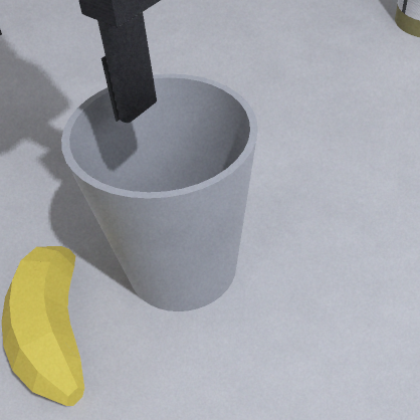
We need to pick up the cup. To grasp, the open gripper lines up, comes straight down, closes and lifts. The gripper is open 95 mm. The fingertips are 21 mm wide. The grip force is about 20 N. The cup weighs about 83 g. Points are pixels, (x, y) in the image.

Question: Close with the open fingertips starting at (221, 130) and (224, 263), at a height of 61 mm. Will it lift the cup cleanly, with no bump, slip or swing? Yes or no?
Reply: Yes
